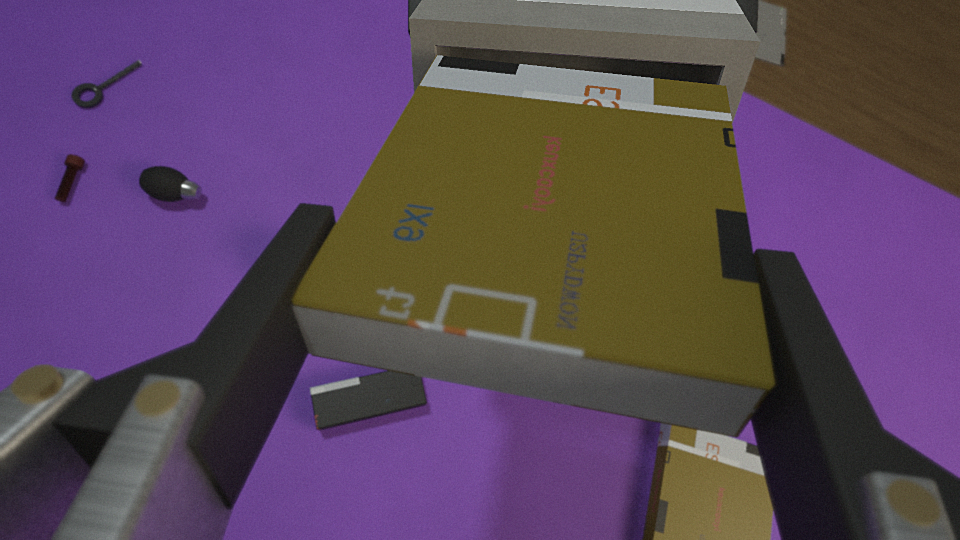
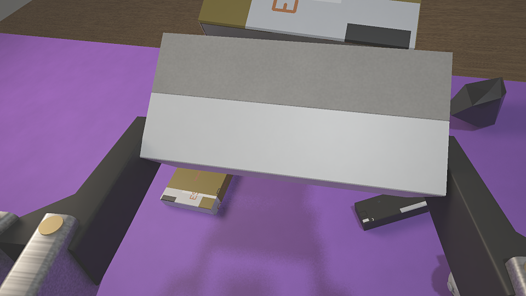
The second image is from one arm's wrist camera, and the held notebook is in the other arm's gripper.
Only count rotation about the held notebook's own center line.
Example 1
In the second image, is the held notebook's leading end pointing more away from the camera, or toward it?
toward
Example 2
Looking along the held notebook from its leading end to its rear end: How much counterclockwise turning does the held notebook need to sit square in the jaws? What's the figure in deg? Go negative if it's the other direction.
0
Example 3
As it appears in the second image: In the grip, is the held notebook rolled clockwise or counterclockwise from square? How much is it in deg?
0°
